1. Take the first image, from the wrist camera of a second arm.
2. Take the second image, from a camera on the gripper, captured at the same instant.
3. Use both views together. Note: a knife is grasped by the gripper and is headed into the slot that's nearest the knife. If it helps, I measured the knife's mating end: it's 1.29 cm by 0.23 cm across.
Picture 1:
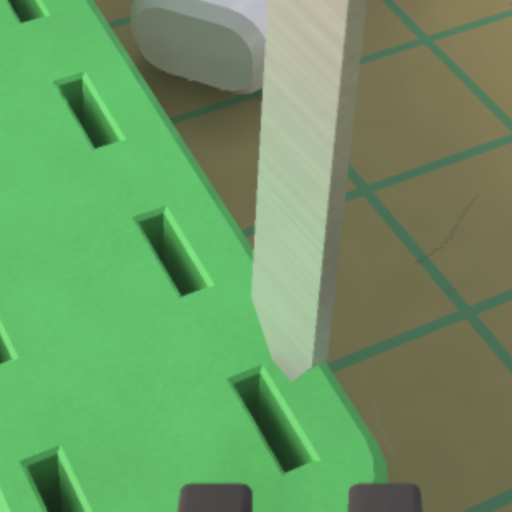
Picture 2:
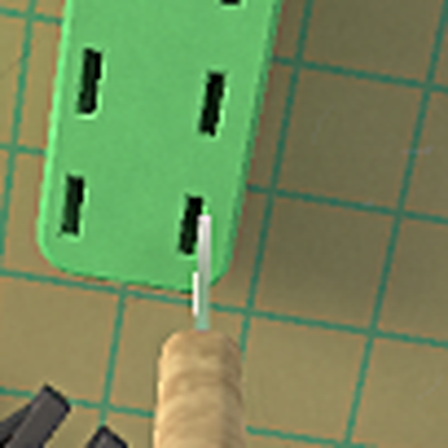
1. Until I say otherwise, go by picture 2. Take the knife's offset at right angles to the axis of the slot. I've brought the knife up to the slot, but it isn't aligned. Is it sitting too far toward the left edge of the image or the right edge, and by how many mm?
The right edge, 2.9 mm

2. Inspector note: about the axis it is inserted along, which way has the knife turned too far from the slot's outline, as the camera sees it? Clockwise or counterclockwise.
counterclockwise

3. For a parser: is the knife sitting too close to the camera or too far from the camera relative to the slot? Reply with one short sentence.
It is too close to the camera.

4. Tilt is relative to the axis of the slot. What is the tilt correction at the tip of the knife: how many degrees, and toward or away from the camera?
2° toward the camera

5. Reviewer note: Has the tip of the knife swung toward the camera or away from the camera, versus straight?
The tip has swung 2° away from the camera.
